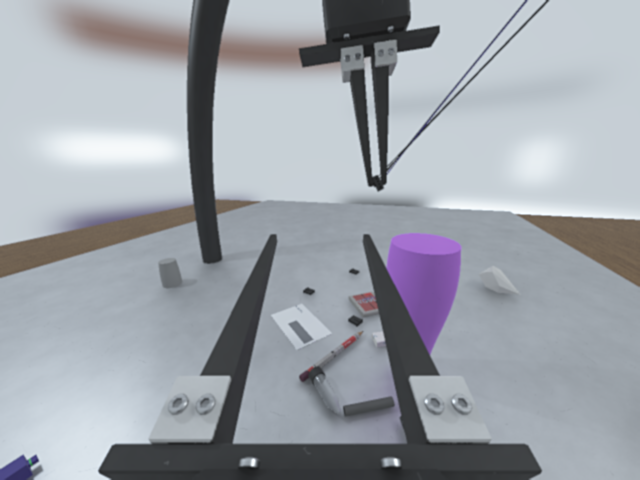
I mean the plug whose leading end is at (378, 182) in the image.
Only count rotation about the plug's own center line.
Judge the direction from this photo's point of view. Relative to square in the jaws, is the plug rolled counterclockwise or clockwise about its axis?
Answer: counterclockwise
